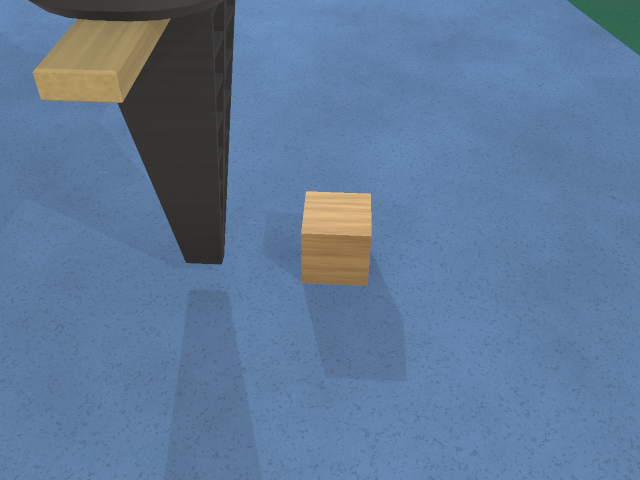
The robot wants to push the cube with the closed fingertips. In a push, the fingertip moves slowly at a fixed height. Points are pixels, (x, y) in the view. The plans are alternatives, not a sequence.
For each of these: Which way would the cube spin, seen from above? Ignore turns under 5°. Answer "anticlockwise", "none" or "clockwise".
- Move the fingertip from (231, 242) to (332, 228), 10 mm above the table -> clockwise
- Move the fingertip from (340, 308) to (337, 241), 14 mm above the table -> none
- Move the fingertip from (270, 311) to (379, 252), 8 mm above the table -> anticlockwise
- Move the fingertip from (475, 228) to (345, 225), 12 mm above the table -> anticlockwise
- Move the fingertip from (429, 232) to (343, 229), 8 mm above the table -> anticlockwise
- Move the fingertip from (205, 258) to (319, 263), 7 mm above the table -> anticlockwise
